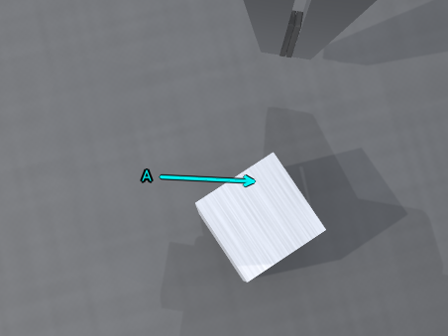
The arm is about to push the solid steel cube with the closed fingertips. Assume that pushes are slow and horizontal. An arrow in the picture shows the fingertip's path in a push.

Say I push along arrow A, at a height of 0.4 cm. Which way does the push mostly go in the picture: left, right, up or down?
right

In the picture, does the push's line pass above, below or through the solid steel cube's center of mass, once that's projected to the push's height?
Above it

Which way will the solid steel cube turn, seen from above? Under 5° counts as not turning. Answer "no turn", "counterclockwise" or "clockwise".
clockwise
